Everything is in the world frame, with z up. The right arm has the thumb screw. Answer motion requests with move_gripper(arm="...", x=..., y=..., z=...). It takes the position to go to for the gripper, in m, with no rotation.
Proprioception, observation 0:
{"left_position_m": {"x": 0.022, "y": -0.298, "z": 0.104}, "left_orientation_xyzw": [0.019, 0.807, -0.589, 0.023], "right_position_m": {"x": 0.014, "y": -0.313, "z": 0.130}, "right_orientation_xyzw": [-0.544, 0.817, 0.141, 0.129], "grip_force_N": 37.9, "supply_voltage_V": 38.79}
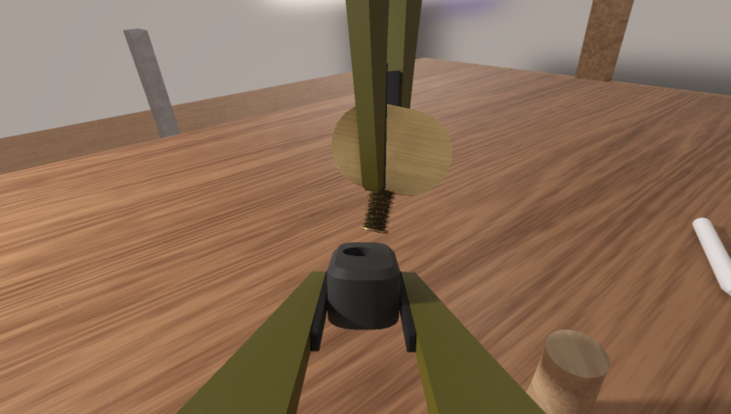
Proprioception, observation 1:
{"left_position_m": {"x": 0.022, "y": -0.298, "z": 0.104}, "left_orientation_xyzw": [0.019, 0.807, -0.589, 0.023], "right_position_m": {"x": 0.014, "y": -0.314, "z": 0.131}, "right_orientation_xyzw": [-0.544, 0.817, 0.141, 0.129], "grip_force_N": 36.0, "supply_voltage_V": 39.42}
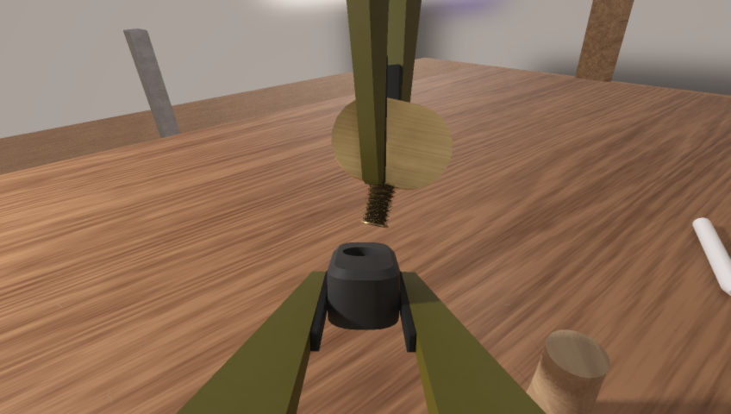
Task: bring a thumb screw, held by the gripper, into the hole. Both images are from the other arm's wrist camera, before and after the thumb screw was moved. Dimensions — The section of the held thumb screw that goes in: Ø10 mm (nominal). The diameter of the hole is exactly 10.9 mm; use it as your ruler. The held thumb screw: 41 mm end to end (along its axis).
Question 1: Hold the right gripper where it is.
move_gripper(arm="right", x=0.014, y=-0.314, z=0.131)
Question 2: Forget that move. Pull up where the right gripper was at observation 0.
{"x": 0.014, "y": -0.313, "z": 0.130}
